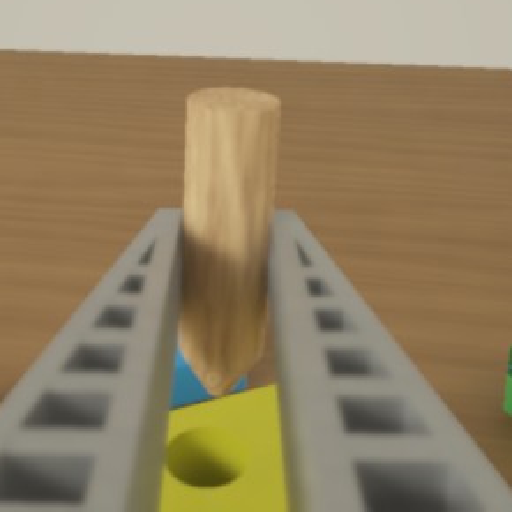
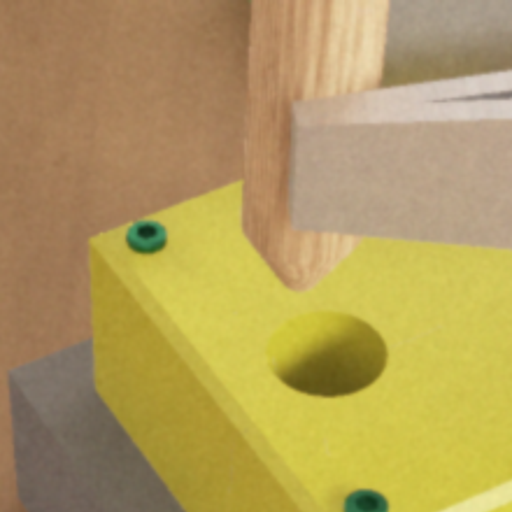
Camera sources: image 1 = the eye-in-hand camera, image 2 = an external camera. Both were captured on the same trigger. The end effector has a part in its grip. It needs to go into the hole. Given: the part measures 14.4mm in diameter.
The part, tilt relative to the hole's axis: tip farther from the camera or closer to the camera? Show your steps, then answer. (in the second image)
If it were straight, the part would be seen about 46° from end-on
It's seen about 49° from end-on
Its top leans 49 - 46 = 3° farther from the camera, so its tip points closer to the camera
=> Closer

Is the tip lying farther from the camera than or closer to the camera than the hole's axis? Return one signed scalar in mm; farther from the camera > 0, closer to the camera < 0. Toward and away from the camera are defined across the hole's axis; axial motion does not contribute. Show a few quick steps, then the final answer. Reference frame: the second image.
The second image: tip at (298, 280), hole at (326, 353)
The first image: tip at (218, 388), hole at (206, 455)
Let g be the gap along the axis, d the offset away from the second image's camera, and s the offset to the right in the second image
s ≈ -3.8 mm
In the second image it looks 8.4 mm out along the axis: 0.7 g + 0.71 d + 0.01 s = 8.4
In the first image it looks 2.1 mm across the axis (right is positive): 0.98 d - 0.2 s = 2.1
Solving: g = 10.7 mm, d = 1.4 mm
=> 1.4

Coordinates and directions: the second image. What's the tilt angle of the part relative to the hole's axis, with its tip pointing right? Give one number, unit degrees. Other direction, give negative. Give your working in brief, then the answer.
Tip at (298, 280)
30 mm back along its center line: (314, 71)
If it were straight, that would be at (309, 78)
The difference has a component of 5.2 px right
At about 9.26 px/mm, that's 5.2 / 9.26 = 0.6 mm
Its top leans asin(0.6 / 30) = 1° that way, so its tip points left
=> -1
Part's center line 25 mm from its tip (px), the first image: (225, 257)
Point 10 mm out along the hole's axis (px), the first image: (206, 405)
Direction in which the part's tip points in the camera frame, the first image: [-0.04, 0.97, 0.26]
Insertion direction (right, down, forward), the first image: [0.00, 0.97, 0.23]
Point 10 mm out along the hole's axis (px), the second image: (330, 293)
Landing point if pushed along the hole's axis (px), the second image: (295, 344)
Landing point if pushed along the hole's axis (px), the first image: (218, 441)

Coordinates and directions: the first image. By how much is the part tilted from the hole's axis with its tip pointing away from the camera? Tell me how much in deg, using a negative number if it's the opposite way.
2

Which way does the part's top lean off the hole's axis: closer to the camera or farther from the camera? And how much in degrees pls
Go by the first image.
2 deg closer
